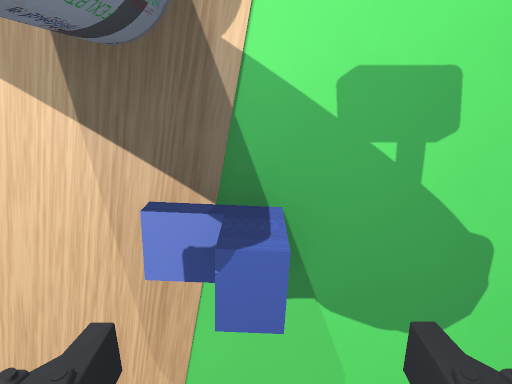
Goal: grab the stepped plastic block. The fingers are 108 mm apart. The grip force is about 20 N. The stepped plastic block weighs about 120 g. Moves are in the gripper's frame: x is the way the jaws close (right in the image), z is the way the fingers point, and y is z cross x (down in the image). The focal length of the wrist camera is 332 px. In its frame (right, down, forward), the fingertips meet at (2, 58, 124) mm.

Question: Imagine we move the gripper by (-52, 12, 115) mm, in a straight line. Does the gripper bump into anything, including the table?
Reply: Yes.

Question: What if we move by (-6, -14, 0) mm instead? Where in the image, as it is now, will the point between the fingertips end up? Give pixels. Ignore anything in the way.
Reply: (245, 315)

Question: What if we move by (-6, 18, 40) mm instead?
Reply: (249, 316)
